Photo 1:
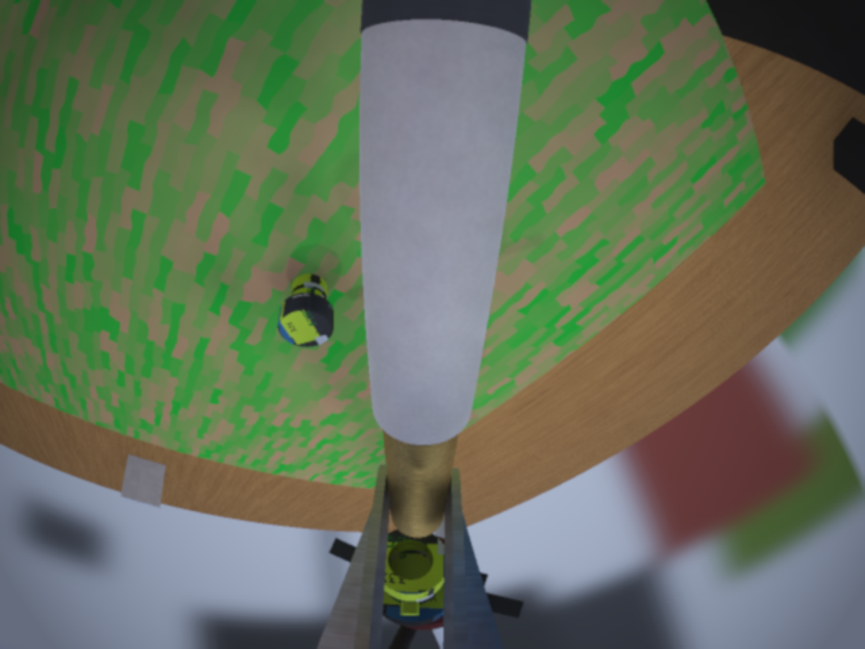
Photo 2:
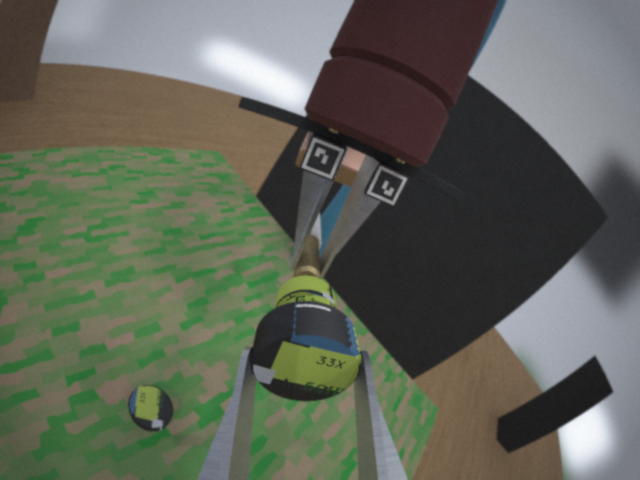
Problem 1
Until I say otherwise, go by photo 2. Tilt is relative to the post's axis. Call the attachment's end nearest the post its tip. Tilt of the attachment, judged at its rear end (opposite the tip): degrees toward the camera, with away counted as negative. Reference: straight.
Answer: 2°
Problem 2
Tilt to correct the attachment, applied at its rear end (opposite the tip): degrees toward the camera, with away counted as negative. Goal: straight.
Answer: -2°
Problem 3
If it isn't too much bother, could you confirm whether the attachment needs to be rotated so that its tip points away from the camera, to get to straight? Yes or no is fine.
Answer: No
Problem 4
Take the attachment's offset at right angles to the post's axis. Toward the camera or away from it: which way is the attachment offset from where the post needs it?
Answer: Toward
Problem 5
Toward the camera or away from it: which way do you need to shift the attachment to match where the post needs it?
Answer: Away
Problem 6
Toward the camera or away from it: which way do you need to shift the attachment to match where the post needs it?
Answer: Away
